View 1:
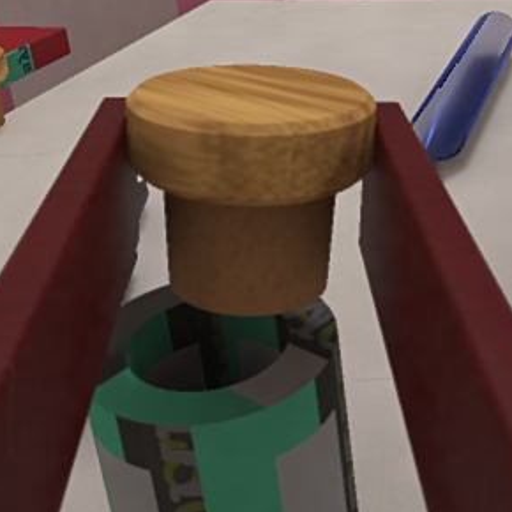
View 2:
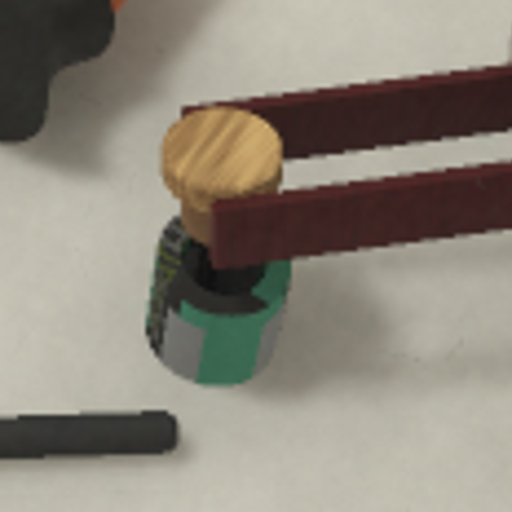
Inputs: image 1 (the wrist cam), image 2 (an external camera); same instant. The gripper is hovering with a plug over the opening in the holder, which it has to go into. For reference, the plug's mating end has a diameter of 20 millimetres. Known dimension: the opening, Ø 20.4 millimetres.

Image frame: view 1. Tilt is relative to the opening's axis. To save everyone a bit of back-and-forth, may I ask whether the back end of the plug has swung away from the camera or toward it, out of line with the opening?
Away

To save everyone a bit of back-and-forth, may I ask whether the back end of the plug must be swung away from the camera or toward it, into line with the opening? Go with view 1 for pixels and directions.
Toward

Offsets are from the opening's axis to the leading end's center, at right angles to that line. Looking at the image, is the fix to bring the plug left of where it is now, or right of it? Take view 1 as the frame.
The fix is to bring it left.

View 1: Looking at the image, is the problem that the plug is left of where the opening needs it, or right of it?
It's right of it.
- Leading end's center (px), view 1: [248, 278]
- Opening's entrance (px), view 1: [207, 340]
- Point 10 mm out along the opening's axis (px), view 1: [195, 269]
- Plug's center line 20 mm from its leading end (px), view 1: [250, 118]
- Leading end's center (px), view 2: [221, 218]
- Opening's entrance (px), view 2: [224, 259]
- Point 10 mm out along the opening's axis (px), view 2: [229, 233]
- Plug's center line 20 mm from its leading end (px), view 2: [222, 156]
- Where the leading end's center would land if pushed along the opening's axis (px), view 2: [218, 238]
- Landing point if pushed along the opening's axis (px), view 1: [256, 334]
